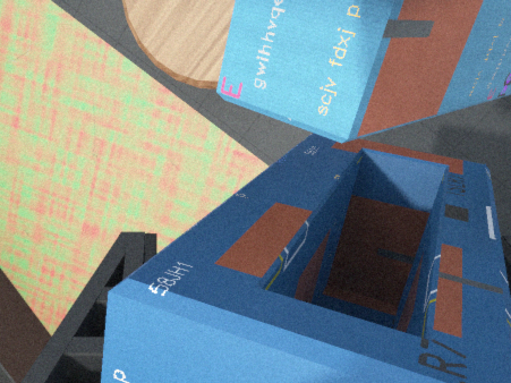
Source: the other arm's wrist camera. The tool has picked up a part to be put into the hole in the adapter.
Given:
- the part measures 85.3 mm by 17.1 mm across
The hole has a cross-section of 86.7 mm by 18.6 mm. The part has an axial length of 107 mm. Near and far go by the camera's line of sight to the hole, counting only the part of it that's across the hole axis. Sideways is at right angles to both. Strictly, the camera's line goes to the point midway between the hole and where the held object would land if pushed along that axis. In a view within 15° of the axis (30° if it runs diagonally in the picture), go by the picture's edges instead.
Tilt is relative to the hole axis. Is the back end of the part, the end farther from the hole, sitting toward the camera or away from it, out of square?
Toward the camera
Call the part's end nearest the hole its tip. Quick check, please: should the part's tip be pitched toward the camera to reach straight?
Yes
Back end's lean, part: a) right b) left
a
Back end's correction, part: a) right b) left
b
